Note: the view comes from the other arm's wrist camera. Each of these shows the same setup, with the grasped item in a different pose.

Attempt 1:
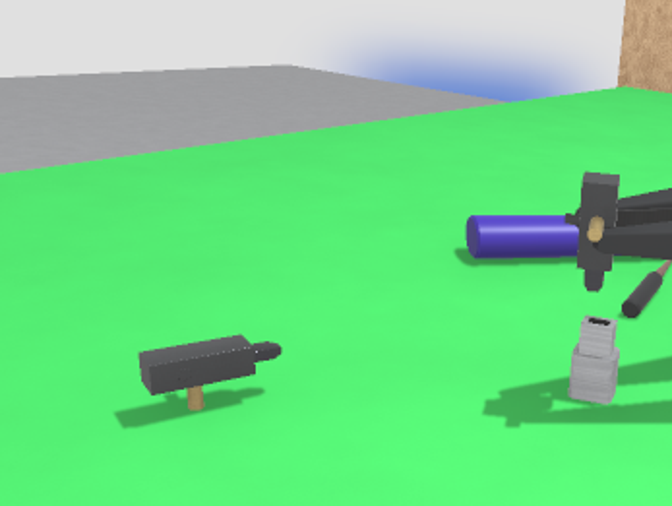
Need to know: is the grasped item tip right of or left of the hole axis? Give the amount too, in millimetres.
3 mm left
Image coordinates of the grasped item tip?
(593,290)
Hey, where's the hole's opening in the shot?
(599,321)
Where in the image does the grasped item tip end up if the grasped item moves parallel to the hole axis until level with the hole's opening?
(590,322)

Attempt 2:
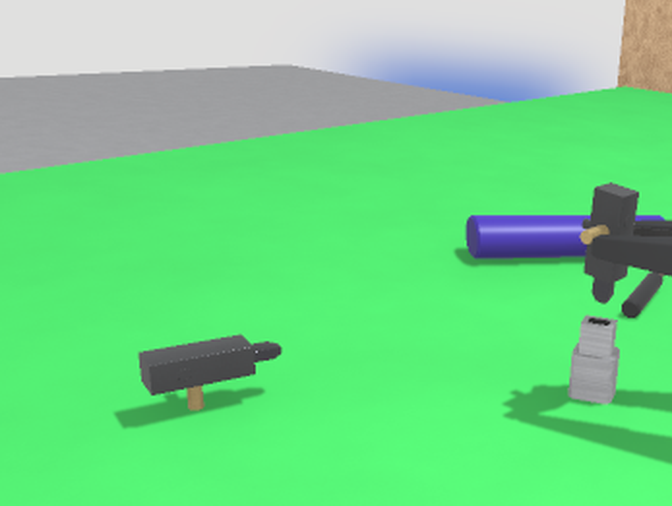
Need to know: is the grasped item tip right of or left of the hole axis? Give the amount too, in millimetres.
0 mm
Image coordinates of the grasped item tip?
(601,301)
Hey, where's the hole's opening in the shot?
(599,321)
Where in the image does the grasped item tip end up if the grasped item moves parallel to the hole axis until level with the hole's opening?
(599,321)

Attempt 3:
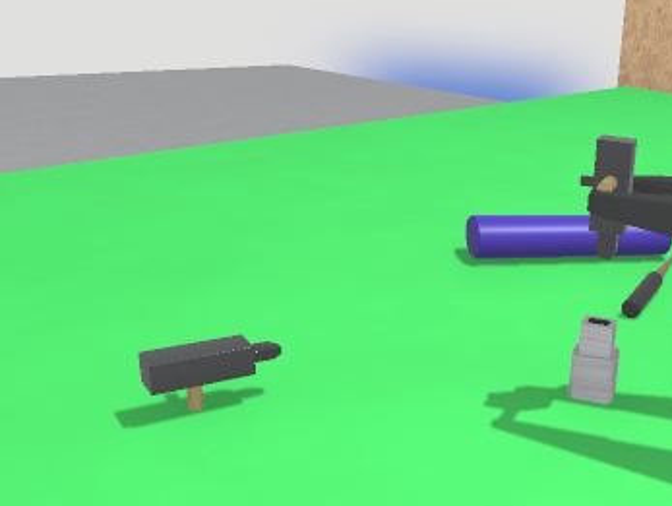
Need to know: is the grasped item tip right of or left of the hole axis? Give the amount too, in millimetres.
0 mm
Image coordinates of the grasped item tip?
(605,258)
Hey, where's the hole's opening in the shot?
(599,321)
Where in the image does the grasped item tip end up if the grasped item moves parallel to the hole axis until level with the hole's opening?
(599,321)

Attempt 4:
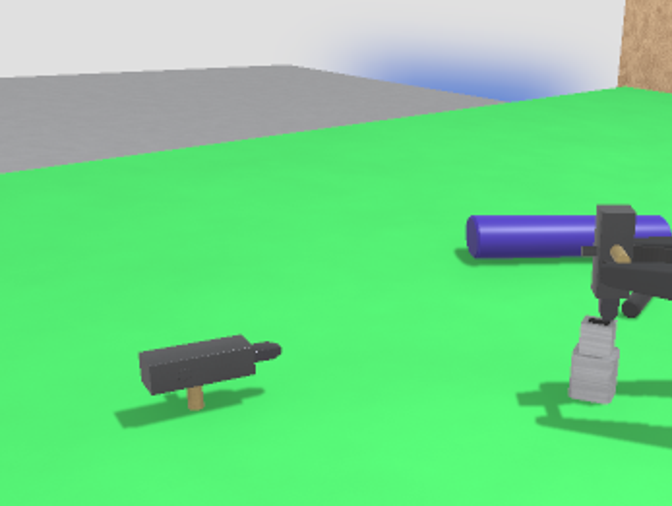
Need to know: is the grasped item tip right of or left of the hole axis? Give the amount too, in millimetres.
3 mm right
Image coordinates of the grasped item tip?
(607,319)
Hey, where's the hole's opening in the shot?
(599,321)
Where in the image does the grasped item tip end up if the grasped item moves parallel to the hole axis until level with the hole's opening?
(607,320)

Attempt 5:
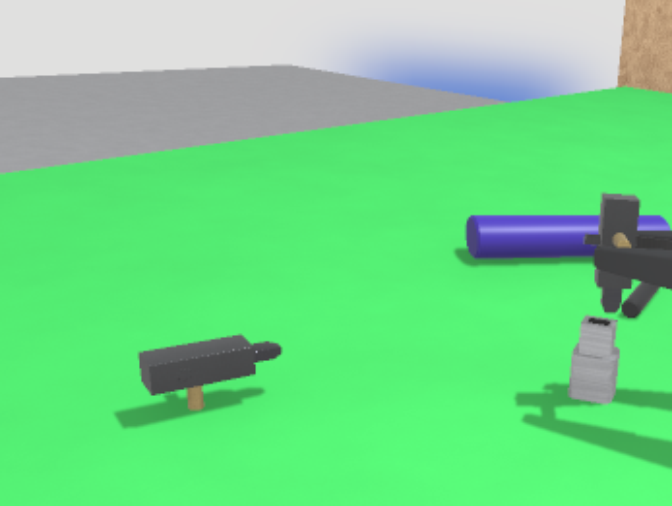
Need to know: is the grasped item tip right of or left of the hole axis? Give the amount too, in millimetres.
3 mm right
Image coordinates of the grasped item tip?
(609,312)
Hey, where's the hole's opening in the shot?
(599,321)
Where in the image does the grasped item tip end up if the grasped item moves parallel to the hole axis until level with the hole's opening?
(608,323)

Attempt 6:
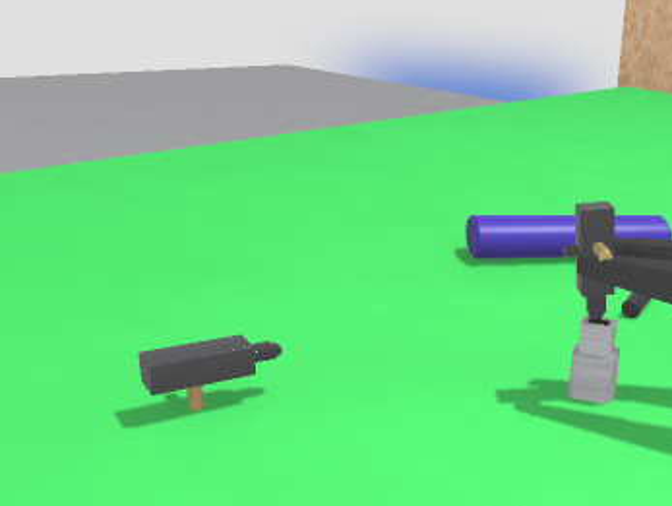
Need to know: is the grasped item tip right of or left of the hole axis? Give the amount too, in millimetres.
1 mm left
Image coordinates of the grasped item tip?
(596,318)
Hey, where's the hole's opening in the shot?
(599,321)
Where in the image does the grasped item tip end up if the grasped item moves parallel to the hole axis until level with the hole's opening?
(595,318)

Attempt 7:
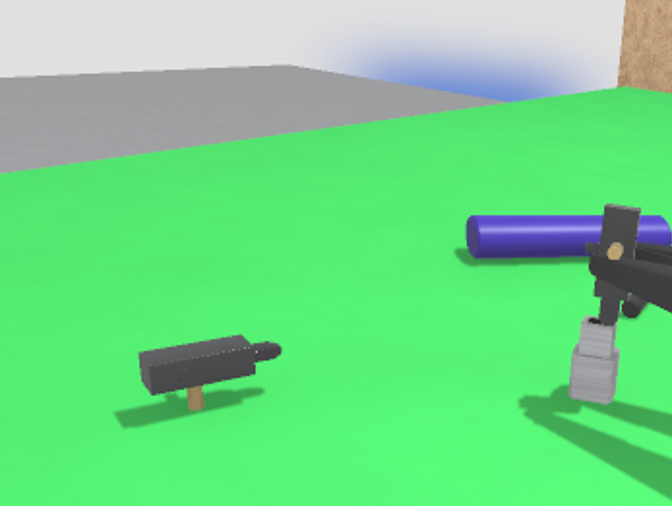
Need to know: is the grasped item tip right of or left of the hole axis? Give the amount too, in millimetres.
3 mm right
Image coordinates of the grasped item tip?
(607,324)
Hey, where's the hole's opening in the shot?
(599,321)
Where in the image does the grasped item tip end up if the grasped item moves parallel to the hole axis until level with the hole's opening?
(607,329)

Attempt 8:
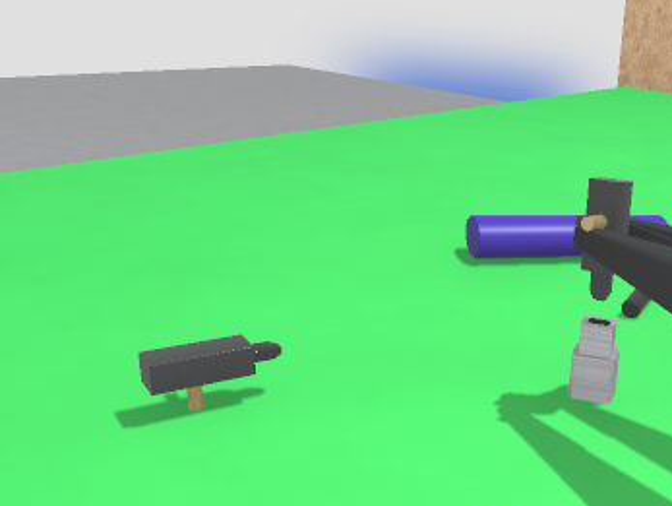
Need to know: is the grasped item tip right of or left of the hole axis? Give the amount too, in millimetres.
1 mm left
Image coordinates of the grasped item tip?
(599,299)
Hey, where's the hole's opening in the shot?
(599,321)
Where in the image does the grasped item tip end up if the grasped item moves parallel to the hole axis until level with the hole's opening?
(596,328)
